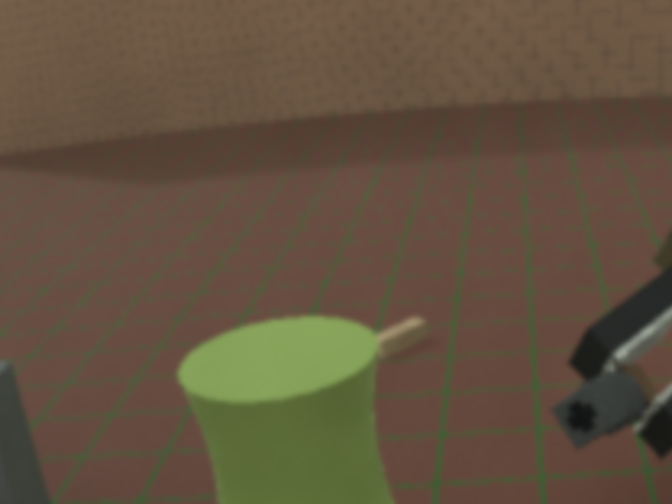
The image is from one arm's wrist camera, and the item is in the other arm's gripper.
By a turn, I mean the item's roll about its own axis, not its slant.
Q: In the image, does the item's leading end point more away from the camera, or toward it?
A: toward
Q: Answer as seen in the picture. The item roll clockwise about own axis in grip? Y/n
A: yes
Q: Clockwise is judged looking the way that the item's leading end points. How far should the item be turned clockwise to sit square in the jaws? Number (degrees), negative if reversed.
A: 12
